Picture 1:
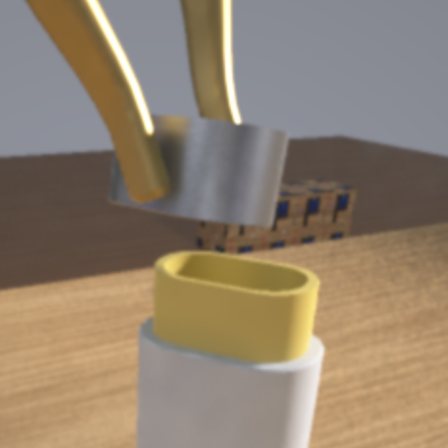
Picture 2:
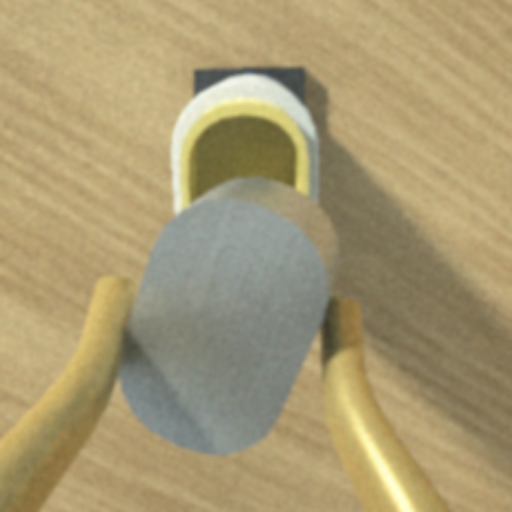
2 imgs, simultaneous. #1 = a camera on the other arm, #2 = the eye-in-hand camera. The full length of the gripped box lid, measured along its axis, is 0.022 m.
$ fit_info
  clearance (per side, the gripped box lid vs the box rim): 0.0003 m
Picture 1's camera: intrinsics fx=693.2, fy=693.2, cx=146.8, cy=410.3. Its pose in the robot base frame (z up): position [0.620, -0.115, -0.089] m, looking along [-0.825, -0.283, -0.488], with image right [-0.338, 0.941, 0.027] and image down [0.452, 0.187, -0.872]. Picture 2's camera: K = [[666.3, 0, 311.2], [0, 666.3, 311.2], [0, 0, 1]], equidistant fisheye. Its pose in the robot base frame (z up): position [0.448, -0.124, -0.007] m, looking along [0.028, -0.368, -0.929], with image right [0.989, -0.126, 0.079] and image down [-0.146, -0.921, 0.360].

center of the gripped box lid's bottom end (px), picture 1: (187, 213)
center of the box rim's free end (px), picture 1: (235, 271)
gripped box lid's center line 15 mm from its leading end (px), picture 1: (196, 154)
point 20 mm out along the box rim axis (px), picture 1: (242, 195)
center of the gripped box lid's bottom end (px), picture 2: (243, 294)
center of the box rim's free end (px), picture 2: (244, 206)
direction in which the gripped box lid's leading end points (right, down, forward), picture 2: [0.12, -0.34, 0.93]
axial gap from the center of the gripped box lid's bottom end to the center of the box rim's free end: 13 mm
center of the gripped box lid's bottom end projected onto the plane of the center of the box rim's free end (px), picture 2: (244, 274)
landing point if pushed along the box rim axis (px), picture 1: (184, 262)
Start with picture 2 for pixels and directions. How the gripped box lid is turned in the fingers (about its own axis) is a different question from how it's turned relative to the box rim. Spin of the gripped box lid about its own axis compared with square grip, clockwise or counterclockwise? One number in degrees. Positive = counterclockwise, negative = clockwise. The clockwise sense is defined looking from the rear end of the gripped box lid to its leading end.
-14.8
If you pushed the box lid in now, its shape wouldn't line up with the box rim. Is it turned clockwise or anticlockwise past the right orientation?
It's turned clockwise past it.
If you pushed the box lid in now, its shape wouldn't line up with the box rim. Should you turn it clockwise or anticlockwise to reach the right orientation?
Turn it anticlockwise.
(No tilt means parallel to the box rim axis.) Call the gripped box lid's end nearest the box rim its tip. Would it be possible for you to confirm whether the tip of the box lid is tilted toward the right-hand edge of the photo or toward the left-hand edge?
It is tilted toward the right-hand edge.
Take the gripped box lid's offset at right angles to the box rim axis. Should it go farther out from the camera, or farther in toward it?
Farther in toward the camera, 15 mm.
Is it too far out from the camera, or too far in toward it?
Too far out from the camera, 15 mm.
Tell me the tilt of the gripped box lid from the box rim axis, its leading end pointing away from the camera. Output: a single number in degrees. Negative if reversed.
-0.1
